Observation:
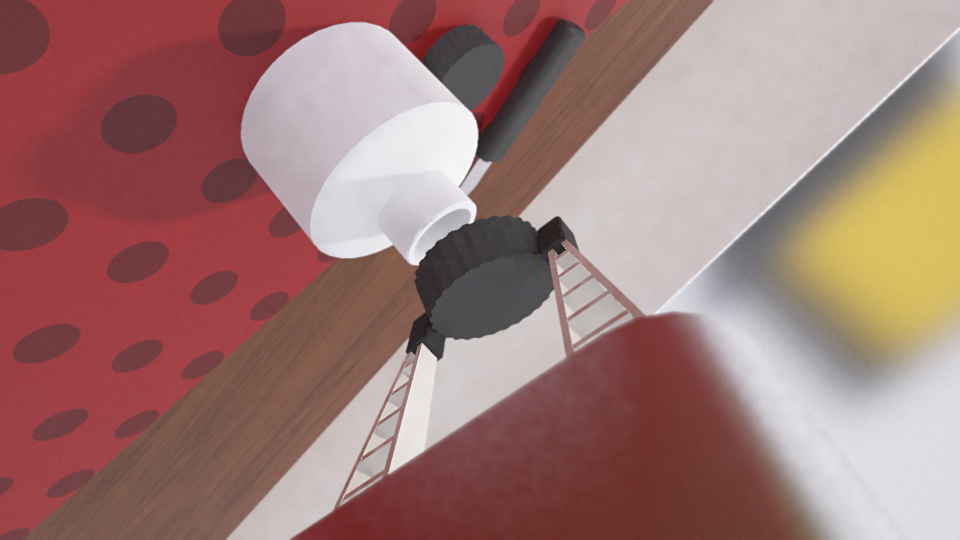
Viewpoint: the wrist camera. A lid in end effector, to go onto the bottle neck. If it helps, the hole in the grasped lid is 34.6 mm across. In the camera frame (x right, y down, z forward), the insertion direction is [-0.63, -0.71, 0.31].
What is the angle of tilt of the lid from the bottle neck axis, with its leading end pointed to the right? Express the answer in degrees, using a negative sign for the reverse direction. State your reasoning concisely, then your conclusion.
Leading end at (477, 262)
10 mm back along its center line: (490, 288)
If it were straight, that would be at (499, 286)
The difference has a component of 7.7 px to the left
At about 3.38 px/mm, that's 7.7 / 3.38 = 2.3 mm
Its rear end leans asin(2.3 / 10) = 13° that way, so its leading end points to the right
So: 13
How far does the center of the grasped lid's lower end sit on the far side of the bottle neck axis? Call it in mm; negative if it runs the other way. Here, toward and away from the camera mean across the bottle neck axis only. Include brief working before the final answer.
Leading end at (477, 262), bottle neck at (442, 235)
Gap along the axis ≈ 28.9 mm
Pushed straight on, it lands at (420, 198)
Its miss has a component of 42.0 px nearer to the camera
Scale that way ≈ 1.23 px/mm
Offset = 42.0 / 1.23 = 34.1 mm
So: -34.1
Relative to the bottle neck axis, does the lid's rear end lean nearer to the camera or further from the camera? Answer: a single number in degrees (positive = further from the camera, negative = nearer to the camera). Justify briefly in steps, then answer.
Leading end at (477, 262)
10 mm back along its center line: (490, 288)
If it were straight, that would be at (499, 286)
The difference has a component of 2.5 px nearer to the camera
At about 0.94 px/mm, that's 2.5 / 0.94 = 2.7 mm
Its rear end leans asin(2.7 / 10) = 16° that way, so its leading end points further from the camera
So: -16
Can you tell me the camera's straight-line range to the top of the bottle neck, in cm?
22.8 cm
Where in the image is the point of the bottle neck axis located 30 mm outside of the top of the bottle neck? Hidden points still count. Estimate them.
(494, 293)
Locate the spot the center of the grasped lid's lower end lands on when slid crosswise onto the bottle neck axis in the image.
(492, 291)
